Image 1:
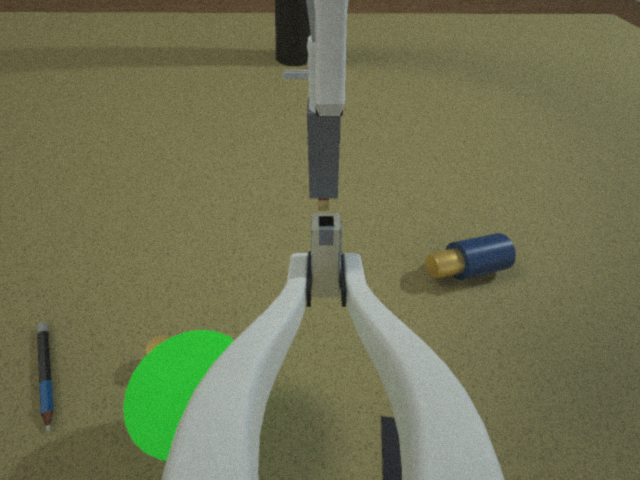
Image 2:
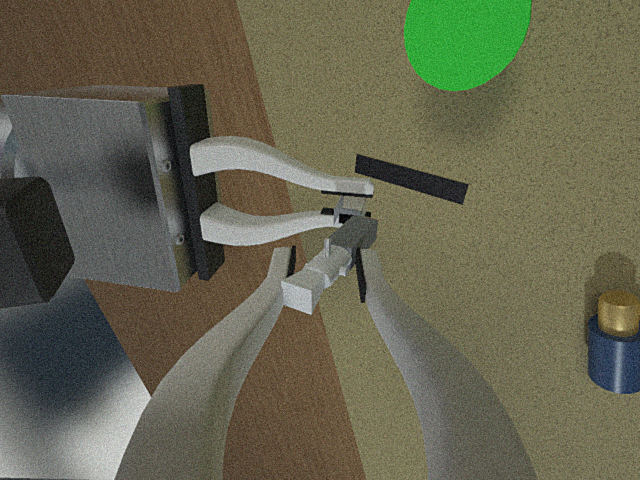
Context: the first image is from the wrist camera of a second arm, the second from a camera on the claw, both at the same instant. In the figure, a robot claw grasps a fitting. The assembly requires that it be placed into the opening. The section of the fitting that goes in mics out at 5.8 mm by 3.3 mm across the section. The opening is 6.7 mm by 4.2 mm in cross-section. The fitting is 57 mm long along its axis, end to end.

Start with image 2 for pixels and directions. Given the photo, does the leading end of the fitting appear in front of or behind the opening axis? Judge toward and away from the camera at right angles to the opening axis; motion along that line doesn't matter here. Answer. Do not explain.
in front
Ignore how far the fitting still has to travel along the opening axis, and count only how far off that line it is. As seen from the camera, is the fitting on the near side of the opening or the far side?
near
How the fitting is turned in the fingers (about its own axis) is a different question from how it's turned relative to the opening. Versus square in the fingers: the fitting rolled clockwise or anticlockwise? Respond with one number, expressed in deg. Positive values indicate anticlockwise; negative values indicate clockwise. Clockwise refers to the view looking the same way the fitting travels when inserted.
-0.2
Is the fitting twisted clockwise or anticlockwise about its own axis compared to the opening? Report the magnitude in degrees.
0.0°
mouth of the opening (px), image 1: (326,221)
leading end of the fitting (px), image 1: (323,205)
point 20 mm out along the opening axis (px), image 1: (326,152)
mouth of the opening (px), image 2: (347,219)
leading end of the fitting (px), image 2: (370,221)
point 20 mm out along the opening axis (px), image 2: (337,241)
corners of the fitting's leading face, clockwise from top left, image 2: (364,215), (378,218), (377,226), (363,223)
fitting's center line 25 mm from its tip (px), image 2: (345,247)
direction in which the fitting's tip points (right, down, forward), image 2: [0.46, -0.40, 0.79]
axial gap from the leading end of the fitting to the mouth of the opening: 1 mm
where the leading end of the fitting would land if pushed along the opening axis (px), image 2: (371,220)
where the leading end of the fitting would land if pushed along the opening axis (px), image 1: (323,207)
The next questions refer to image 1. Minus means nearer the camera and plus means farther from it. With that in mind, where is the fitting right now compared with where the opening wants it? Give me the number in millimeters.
+10 mm
